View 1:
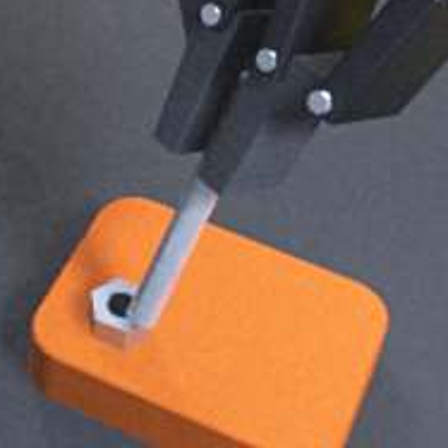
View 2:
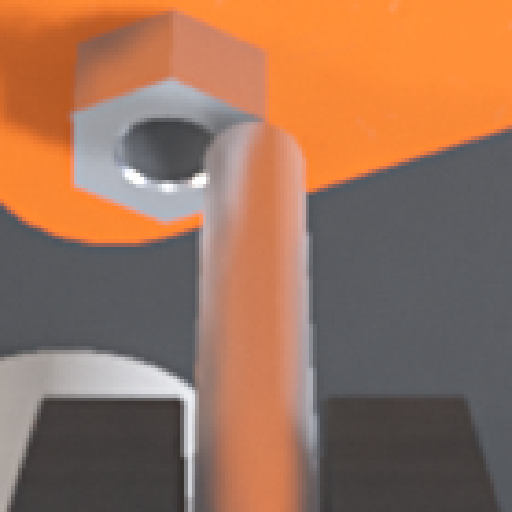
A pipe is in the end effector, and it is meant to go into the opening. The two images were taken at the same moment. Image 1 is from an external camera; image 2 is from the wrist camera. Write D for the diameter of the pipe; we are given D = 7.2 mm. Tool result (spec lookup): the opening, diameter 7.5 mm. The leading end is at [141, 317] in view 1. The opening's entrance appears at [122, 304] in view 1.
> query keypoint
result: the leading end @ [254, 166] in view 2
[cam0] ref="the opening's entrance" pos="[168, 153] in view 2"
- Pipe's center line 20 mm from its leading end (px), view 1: [174, 250]
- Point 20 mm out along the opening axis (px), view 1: [130, 246]
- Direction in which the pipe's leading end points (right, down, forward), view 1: [-0.35, 0.87, 0.35]
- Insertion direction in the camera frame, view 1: [-0.06, 0.82, 0.57]
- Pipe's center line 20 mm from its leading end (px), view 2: [254, 310]
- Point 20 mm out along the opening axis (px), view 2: [159, 377]
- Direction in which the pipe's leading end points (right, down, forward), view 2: [0.00, -0.51, 0.86]
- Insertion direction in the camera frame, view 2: [0.01, -0.79, 0.61]
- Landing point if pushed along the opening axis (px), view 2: [254, 150]
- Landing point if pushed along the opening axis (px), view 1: [140, 321]
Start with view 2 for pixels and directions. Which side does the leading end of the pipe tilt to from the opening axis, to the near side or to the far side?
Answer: Far side
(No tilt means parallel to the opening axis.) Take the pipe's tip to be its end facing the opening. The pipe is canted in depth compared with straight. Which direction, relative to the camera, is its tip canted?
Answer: Away from the camera
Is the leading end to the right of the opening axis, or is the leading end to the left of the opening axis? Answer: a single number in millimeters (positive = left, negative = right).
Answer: -6.2
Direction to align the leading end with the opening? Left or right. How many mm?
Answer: 6.2 mm left
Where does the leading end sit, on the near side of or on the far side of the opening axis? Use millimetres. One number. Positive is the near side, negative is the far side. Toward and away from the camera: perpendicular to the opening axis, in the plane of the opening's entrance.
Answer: 0.6
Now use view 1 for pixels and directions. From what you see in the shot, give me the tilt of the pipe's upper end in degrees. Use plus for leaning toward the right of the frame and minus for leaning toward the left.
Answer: 15°
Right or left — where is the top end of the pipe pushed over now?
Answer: It is pushed over to the right.
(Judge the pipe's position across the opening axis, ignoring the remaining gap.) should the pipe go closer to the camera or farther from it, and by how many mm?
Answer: farther from the camera, 4.1 mm
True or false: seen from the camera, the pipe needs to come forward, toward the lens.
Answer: False
